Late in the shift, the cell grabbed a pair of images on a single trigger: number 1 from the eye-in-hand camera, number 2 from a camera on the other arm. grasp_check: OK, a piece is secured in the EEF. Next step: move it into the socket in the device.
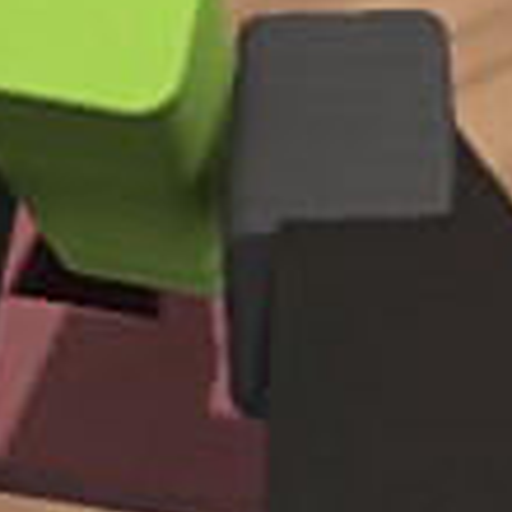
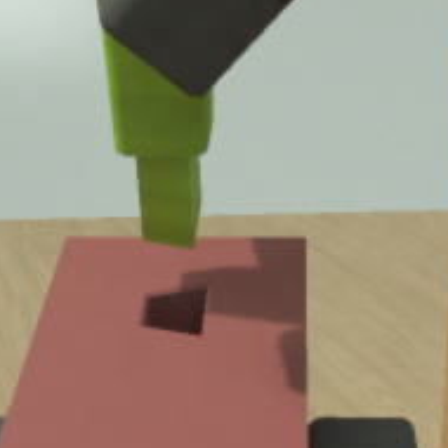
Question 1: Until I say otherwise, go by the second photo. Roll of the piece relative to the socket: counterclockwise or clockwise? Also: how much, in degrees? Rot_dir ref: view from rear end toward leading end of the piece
Clockwise, 2°
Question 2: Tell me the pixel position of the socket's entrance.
(175, 308)
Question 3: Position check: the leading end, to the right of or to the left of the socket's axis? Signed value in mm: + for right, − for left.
0.1
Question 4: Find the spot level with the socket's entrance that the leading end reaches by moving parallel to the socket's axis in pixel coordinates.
(175, 285)
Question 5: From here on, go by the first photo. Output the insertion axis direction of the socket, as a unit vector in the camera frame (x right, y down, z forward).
[-0.10, 0.33, 0.94]
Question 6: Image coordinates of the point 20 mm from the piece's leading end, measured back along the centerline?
(129, 146)
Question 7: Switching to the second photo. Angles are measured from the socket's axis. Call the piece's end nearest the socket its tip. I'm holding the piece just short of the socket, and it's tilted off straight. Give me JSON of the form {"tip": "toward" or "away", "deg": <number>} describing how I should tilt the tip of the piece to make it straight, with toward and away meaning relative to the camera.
{"tip": "toward", "deg": 5}
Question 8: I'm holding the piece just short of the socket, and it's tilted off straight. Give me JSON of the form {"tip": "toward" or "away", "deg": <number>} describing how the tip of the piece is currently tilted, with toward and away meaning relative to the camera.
{"tip": "away", "deg": 5}
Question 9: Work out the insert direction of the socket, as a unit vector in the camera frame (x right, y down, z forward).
[0.00, 0.85, 0.52]
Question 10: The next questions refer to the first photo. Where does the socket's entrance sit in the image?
(92, 259)
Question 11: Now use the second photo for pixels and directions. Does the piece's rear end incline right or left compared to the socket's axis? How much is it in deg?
Left, 1°
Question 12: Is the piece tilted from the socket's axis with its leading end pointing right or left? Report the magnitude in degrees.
Right, 1°
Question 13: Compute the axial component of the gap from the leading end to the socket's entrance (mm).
5.5 mm
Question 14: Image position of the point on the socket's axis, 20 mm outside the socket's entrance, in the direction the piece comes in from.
(162, 72)
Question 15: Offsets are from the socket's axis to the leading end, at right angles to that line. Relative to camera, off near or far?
Far
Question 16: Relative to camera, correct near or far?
Near
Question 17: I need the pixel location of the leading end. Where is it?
(172, 226)
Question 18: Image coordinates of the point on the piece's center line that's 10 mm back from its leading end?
(164, 115)
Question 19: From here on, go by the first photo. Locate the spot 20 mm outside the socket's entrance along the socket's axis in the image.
(83, 175)
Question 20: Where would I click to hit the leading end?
(168, 246)
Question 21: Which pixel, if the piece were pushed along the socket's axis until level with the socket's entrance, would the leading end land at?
(167, 266)
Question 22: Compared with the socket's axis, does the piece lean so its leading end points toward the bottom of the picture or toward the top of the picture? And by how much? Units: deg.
Down, 1°
